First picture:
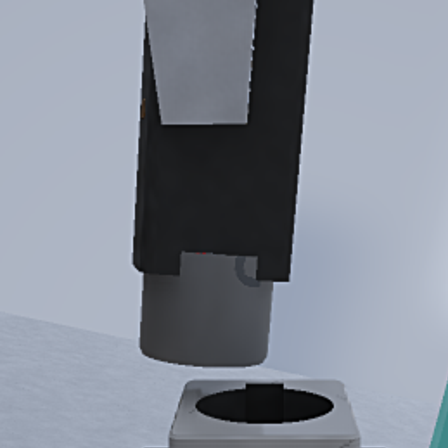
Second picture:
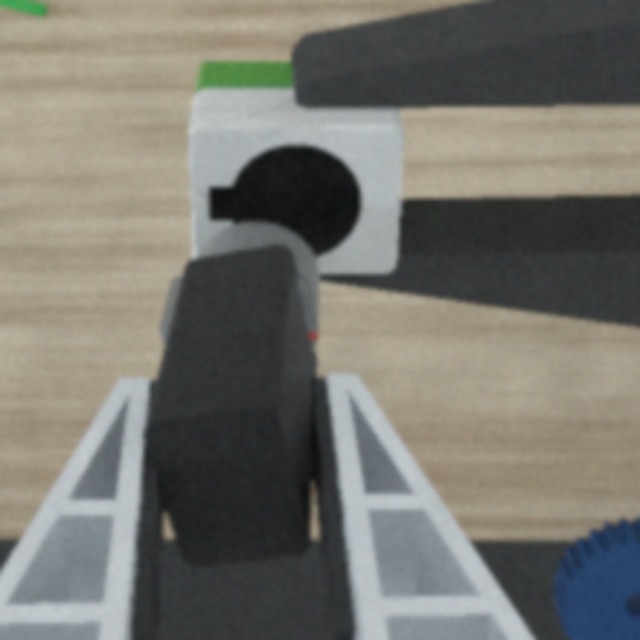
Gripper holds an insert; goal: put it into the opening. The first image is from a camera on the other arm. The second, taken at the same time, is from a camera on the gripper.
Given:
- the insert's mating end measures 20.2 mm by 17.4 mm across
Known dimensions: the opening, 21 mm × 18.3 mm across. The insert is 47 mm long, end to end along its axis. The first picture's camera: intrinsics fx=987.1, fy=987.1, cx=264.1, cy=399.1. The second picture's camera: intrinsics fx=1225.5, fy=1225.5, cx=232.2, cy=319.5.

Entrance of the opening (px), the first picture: (264, 404)
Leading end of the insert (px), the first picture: (203, 355)
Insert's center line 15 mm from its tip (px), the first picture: (210, 244)
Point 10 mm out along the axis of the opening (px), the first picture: (264, 329)
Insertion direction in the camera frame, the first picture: [0.00, 0.97, 0.26]
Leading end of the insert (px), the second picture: (257, 276)
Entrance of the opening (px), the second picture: (295, 204)
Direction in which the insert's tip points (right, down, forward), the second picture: [0.08, -0.50, 0.86]
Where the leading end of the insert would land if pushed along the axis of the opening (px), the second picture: (257, 255)
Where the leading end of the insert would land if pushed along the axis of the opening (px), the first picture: (203, 394)
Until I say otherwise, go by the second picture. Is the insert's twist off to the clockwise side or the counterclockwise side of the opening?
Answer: counterclockwise
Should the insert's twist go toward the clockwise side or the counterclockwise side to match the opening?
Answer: clockwise
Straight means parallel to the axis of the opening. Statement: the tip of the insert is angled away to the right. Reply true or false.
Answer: true
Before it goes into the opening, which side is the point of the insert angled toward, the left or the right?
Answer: It's angled toward the right.
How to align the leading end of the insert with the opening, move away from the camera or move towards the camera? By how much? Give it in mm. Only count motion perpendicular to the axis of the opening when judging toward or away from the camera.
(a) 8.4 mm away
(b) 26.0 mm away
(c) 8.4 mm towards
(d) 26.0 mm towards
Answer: c
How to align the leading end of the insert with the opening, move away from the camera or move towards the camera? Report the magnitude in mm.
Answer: 8.4 mm towards
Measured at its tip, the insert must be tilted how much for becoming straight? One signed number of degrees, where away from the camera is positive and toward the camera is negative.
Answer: -5°
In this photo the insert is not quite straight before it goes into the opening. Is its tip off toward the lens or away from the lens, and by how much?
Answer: Away from the lens, 5°
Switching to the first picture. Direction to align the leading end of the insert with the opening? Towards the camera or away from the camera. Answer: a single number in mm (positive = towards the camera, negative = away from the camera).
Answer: 5.4
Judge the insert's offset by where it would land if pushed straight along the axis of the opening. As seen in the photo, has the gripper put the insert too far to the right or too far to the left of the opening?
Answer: It has put it too far to the left.
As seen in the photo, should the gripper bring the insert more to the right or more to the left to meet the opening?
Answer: It should bring it more to the right.
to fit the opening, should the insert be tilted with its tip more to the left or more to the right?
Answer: right
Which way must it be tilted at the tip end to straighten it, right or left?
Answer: right
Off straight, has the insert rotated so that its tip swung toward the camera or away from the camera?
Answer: Toward the camera
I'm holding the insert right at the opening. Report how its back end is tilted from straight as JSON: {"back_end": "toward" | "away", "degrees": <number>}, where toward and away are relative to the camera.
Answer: {"back_end": "away", "degrees": 2}
